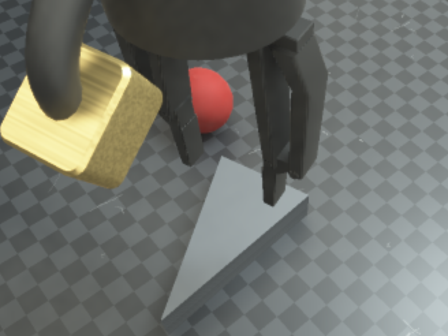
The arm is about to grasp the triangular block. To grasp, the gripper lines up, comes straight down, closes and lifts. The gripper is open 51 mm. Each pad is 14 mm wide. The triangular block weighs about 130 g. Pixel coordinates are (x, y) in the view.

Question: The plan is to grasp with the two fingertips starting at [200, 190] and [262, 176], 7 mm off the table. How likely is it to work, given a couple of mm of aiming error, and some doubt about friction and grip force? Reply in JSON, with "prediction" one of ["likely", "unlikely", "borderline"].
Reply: {"prediction": "borderline"}
